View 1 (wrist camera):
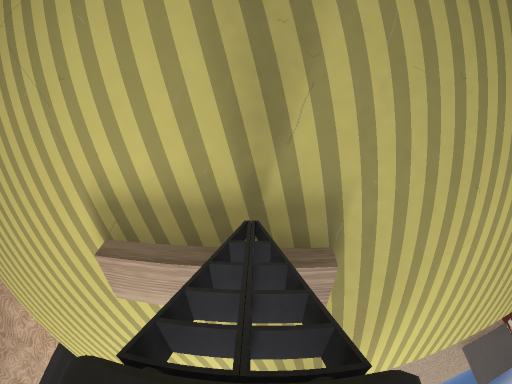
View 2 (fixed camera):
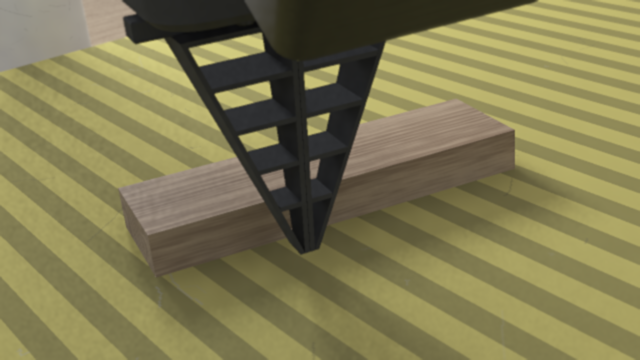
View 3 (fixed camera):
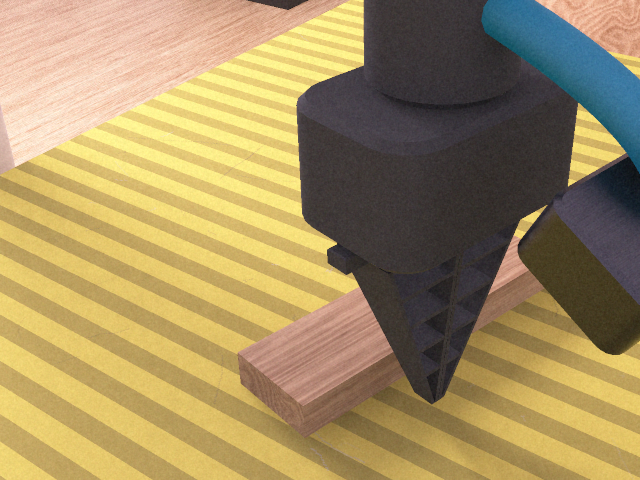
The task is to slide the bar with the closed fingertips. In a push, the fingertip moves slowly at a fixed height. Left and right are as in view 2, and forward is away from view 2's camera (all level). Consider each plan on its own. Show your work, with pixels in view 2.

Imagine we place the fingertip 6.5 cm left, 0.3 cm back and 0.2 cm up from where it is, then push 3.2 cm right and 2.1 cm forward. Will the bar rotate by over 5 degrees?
Center of mass: [322, 178]
Path: [97, 261] to [204, 221]
The line of the push goes through the center of mass.
That leaves almost no lever to turn it.
Answer: No

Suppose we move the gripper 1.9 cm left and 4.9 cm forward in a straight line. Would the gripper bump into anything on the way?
Path of the gripper's tip: [304, 245] to [256, 182]
Height above the table: 0.6 cm to 0.6 cm
After 1.3 cm, a finger hits the bar at [276, 197].
Answer: Yes

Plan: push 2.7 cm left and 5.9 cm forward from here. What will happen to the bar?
Center of mass: [322, 178]
Path: [304, 245] to [234, 173]
Looking along the push, its line passes 2.5 cm left of the center of mass.
Pushing on the left turns it clockwise.
Answer: It slides, and turns clockwise by about 40° (seen from above).

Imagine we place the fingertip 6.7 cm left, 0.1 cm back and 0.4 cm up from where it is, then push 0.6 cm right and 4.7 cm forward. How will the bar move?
Center of mass: [322, 178]
Path: [94, 253] to [139, 186]
Looking along the push, its line passes 6.6 cm left of the center of mass.
Pushing on the left turns it clockwise.
Answer: It slides, and turns clockwise by about 15° (seen from above).

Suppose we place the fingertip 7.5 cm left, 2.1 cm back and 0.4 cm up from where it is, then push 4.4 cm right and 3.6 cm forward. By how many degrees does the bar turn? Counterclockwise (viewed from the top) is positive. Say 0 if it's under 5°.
Center of mass: [322, 178]
Path: [52, 289] to [210, 220]
Looking along the push, its line passes 0.1 cm left of the center of mass.
That leaves almost no lever to turn it.
Answer: 0

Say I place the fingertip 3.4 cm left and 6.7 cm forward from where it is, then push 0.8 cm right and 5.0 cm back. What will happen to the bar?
Center of mass: [322, 178]
Path: [218, 164] to [226, 226]
Looking along the push, its line passes 3.6 cm right of the center of mass.
Pushing on the right turns it counterclockwise.
Answer: It slides, and turns counterclockwise by about 30° (seen from above).

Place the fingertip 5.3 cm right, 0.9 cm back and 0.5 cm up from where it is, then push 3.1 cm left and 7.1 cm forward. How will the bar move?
Center of mass: [322, 178]
Path: [476, 233] to [365, 147]
Looking along the push, its line passes 2.2 cm right of the center of mass.
Pushing on the right turns it counterclockwise.
Answer: It slides, and turns counterclockwise by about 25° (seen from above).
